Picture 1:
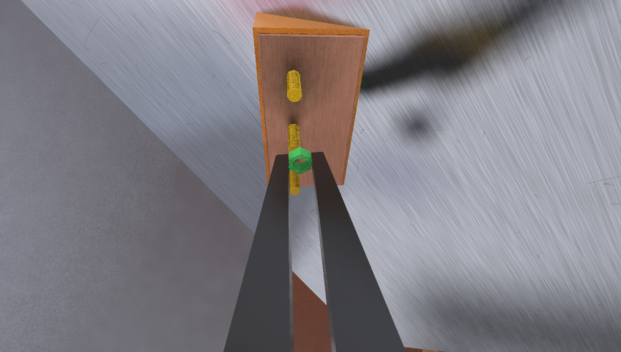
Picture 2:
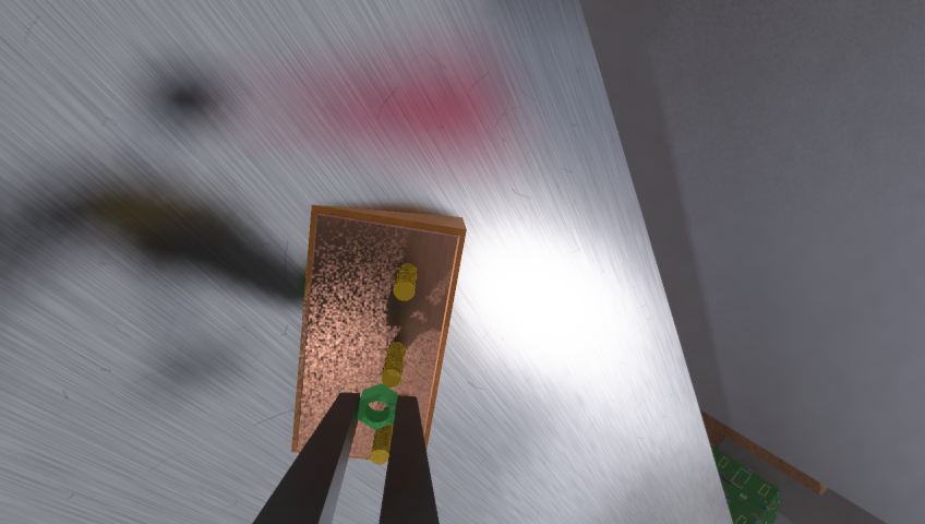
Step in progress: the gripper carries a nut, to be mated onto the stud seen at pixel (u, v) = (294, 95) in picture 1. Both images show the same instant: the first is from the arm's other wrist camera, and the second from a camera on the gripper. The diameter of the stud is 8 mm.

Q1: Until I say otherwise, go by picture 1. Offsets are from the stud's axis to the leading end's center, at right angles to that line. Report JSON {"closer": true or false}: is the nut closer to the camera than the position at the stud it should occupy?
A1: {"closer": false}
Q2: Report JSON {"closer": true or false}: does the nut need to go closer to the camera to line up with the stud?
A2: {"closer": true}
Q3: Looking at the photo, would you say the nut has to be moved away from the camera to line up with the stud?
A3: No
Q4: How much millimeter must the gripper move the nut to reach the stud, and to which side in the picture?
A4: 0.7 mm to the left
